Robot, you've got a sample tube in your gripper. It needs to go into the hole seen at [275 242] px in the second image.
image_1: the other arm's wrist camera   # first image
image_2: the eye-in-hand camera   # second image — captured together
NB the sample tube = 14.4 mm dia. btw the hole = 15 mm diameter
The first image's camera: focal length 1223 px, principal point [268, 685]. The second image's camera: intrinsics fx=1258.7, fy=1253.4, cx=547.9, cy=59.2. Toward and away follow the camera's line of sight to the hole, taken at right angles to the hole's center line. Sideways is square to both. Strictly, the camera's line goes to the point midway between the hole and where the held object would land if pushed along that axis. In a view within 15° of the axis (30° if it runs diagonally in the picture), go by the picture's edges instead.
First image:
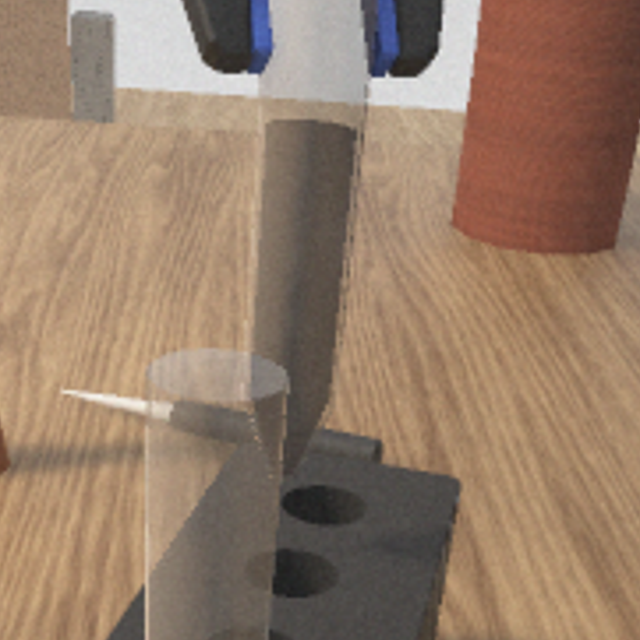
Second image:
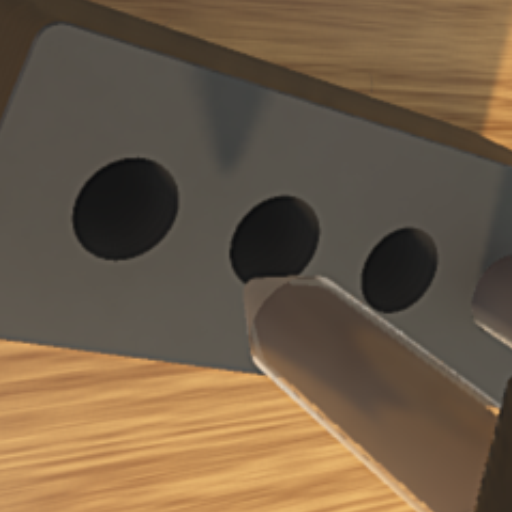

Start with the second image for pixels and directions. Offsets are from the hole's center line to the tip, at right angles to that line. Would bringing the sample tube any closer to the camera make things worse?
Yes

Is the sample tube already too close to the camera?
Yes

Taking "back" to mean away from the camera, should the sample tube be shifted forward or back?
back

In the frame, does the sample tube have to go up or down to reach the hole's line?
It has to go up in the frame.

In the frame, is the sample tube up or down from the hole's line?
It's down from the line in the frame.
